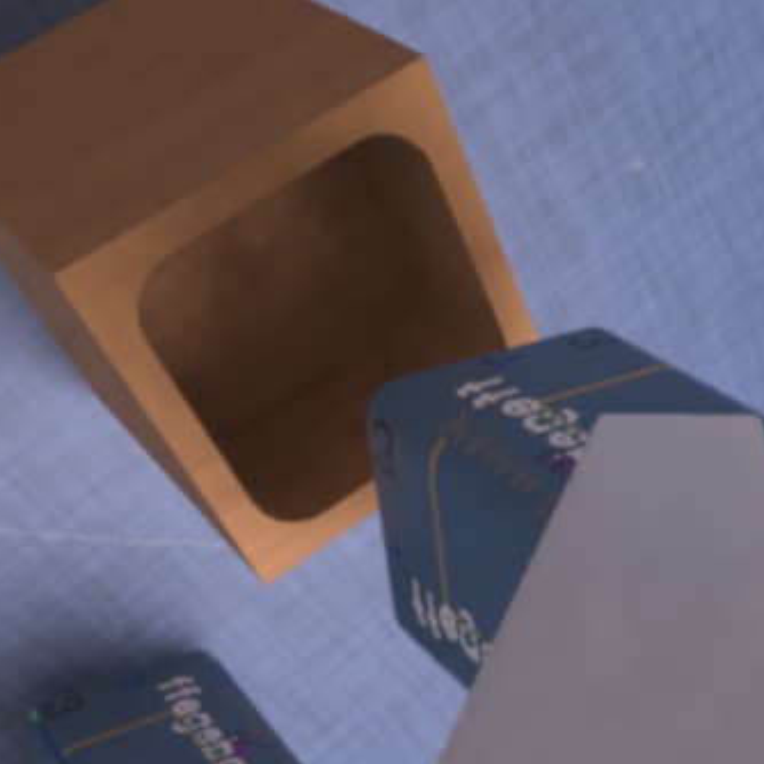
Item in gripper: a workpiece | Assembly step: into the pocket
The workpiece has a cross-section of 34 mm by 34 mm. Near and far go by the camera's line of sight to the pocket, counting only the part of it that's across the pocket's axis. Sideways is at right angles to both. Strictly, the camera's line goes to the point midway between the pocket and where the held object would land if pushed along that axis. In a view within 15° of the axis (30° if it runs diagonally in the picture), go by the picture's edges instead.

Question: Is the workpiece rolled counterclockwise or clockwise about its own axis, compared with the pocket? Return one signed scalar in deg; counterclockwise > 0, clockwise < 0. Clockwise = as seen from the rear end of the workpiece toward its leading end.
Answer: -20

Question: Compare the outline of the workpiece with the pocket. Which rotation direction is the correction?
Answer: Counterclockwise

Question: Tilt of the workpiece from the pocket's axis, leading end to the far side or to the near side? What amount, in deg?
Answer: Far side, 3°

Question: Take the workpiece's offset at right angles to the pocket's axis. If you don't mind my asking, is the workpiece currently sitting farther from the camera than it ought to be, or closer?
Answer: farther

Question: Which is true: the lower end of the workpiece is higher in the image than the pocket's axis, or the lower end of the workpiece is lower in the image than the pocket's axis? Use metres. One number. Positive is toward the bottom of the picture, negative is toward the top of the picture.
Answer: 0.0009
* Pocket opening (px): (340, 338)
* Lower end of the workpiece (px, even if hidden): (507, 483)
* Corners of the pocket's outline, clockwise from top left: (111, 288), (409, 109), (522, 378), (278, 543)
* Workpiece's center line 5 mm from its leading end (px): (528, 498)
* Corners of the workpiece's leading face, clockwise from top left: (363, 388), (615, 321), (624, 560), (400, 642)
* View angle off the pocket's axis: 33°
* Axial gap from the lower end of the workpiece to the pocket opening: 0.0187 m
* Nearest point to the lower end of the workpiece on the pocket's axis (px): (415, 399)
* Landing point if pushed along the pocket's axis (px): (431, 422)
